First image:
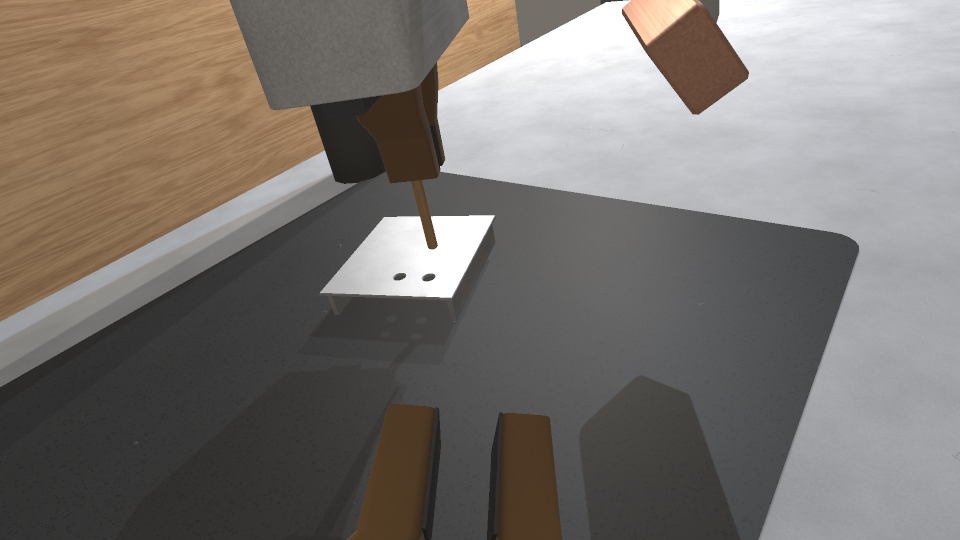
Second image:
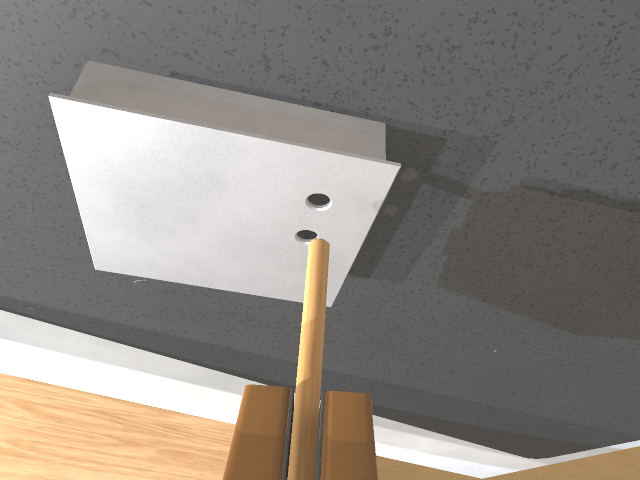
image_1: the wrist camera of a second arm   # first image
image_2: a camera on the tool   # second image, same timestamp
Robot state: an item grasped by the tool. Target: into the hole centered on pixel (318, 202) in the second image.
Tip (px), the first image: [433, 247]
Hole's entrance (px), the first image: [428, 277]
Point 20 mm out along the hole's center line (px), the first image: [420, 246]
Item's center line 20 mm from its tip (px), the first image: [424, 214]
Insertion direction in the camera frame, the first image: [0.17, 0.83, 0.54]
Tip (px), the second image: [319, 242]
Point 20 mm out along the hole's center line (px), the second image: [313, 259]
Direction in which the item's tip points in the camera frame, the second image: [0.06, -0.82, 0.56]
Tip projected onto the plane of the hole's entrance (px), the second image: [323, 186]
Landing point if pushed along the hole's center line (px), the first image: [440, 277]

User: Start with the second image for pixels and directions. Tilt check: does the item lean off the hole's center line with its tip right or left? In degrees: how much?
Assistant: 0.0°

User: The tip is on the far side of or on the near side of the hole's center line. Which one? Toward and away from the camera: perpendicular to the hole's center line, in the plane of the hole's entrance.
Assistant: Near side

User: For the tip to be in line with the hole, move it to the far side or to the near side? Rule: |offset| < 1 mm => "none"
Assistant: Far side

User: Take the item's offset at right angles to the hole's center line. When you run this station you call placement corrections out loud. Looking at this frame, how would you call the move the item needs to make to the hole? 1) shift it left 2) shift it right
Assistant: 1

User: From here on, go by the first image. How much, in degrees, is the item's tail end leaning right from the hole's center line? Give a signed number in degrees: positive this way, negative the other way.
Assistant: 0.0
